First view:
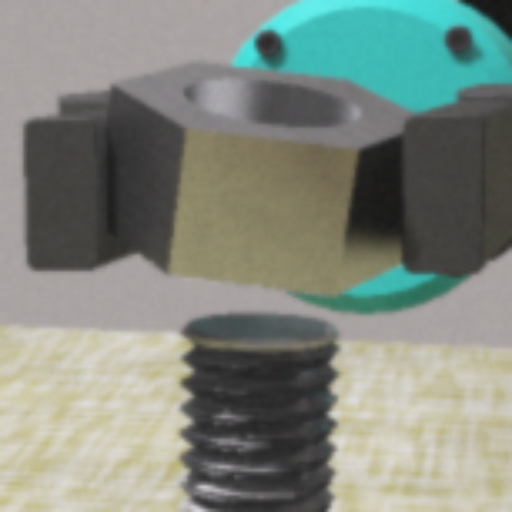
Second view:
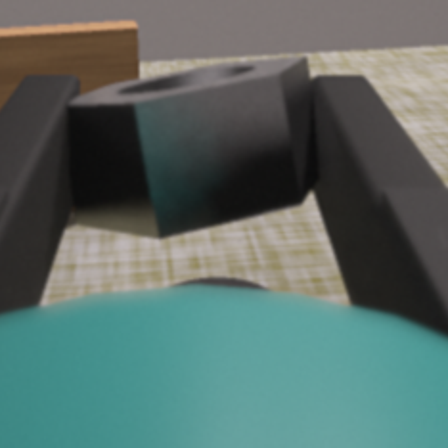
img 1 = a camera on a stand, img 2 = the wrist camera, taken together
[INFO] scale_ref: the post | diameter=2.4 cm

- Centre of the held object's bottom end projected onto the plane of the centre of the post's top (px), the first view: (249, 340)
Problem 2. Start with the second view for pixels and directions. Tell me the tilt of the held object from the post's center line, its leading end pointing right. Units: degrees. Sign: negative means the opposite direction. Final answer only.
8
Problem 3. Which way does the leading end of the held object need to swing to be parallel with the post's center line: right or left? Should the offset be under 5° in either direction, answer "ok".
Left
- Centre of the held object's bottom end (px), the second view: (206, 197)
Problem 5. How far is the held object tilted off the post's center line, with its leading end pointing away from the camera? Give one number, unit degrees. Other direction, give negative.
-8
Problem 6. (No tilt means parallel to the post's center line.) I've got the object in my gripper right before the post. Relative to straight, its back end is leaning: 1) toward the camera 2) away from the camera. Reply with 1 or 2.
2
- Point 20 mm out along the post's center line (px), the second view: (209, 188)
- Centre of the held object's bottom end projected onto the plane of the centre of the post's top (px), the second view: (209, 273)
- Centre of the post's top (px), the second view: (214, 309)
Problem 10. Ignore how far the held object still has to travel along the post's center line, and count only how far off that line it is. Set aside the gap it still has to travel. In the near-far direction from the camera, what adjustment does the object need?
Move it nearer the camera.
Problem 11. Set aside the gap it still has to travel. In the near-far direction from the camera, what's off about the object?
It's too far from the camera.
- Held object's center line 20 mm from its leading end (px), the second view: (185, 81)
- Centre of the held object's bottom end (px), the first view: (251, 243)
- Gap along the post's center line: 13.8 mm
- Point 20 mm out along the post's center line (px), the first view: (264, 190)
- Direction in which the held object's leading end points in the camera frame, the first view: [-0.10, 0.91, 0.40]
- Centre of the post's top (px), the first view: (261, 325)
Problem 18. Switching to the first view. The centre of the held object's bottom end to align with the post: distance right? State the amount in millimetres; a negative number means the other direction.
1.6
